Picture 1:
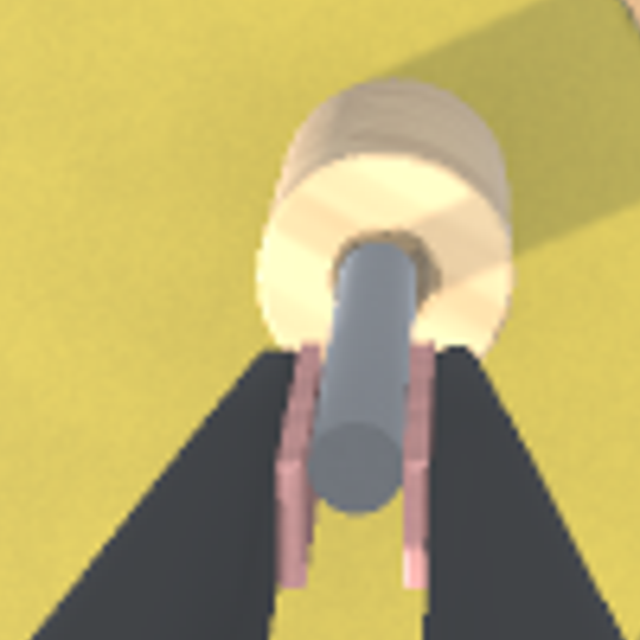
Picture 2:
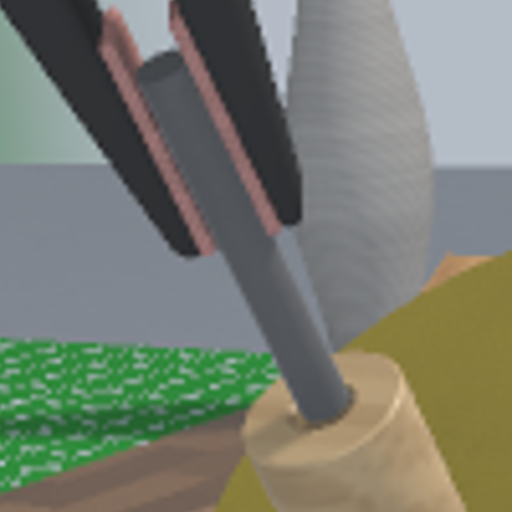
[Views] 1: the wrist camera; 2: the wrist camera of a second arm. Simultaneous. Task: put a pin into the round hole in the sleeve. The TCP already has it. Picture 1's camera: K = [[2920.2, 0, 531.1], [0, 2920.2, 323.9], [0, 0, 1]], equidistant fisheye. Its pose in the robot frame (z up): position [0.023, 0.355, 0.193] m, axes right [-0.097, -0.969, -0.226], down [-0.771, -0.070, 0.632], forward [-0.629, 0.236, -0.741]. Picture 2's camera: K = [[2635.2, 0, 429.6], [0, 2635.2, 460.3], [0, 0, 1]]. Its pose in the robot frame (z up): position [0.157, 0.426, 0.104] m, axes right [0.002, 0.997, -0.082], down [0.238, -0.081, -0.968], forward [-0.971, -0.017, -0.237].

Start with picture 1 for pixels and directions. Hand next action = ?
It's lined up and straight, so slide it straight in.
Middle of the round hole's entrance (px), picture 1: [385, 279]
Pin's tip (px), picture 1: [378, 279]
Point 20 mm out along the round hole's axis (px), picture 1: [377, 362]
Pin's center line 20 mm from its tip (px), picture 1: [368, 362]
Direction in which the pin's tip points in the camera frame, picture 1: [-0.02, -0.26, 0.96]
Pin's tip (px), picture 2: [325, 404]
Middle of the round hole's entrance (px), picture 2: [321, 406]
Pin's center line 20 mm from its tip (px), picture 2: [248, 245]
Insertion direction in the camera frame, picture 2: [0.34, 0.73, 0.59]
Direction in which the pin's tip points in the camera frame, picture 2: [0.34, 0.73, 0.59]
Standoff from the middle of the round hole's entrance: 0.2 mm
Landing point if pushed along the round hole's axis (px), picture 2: [325, 405]
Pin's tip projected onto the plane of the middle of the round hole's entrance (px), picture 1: [378, 279]
